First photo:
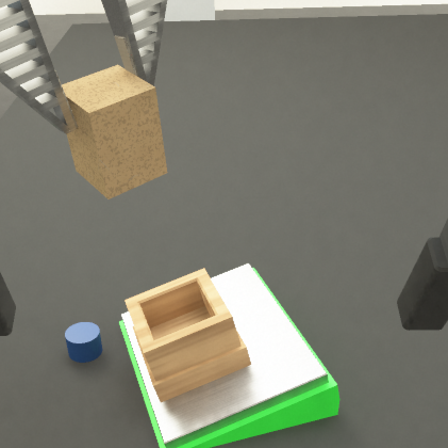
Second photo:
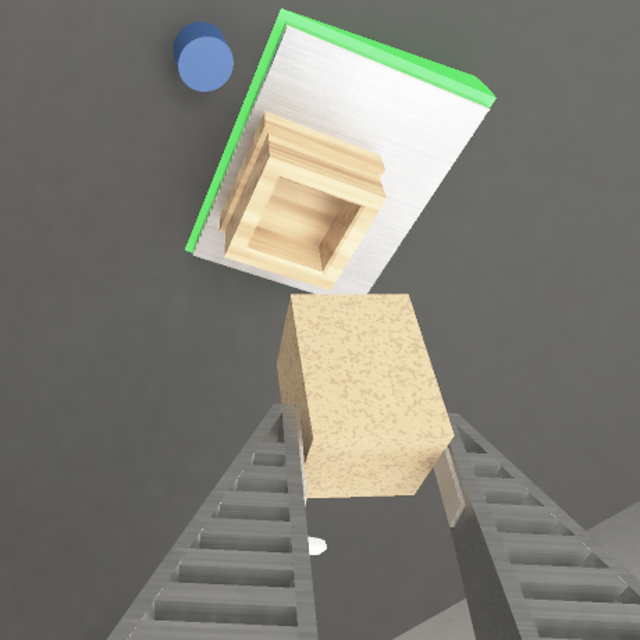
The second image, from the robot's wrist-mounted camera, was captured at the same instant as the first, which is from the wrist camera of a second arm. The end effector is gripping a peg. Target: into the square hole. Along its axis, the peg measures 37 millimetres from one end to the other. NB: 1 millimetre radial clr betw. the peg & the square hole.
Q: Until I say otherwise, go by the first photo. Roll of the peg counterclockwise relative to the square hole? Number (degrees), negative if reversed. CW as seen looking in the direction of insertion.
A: 17

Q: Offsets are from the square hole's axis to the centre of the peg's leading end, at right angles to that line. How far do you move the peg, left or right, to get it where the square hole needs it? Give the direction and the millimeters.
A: 1.8 mm right

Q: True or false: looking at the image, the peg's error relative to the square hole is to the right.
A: False

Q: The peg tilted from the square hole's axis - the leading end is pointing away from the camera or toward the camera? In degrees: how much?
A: away, 7°

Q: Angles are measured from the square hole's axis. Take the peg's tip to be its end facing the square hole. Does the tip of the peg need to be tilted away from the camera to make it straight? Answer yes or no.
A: no

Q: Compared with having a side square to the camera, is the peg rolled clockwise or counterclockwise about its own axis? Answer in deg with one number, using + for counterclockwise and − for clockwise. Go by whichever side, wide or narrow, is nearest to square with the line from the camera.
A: 24

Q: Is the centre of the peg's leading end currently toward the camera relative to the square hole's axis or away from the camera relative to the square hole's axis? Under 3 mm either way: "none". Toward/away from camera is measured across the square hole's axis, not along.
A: away

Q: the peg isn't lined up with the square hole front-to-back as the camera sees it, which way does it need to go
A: forward, toward the camera
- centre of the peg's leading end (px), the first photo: (121, 171)
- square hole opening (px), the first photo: (175, 307)
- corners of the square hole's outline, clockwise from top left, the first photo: (139, 302), (196, 279), (215, 313), (153, 339)
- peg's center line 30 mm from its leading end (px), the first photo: (107, 105)
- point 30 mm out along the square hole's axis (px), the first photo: (157, 257)
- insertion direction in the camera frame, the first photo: [0.24, 0.75, 0.61]
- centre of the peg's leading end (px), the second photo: (338, 331)
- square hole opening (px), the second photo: (302, 229)
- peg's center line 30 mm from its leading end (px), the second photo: (361, 438)
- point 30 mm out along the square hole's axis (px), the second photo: (308, 280)
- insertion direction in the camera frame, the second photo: [0.02, -0.63, 0.78]
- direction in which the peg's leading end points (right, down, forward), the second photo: [-0.06, -0.75, 0.66]
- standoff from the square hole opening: 67.9 mm
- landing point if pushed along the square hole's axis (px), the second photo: (316, 196)
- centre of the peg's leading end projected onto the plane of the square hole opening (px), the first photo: (166, 293)

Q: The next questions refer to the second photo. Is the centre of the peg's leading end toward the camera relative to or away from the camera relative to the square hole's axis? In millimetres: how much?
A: toward, 12.3 mm

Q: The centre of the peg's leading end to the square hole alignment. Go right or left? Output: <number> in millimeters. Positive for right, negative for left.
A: -6.3

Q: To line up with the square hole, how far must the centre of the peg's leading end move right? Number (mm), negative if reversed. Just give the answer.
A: -6.3
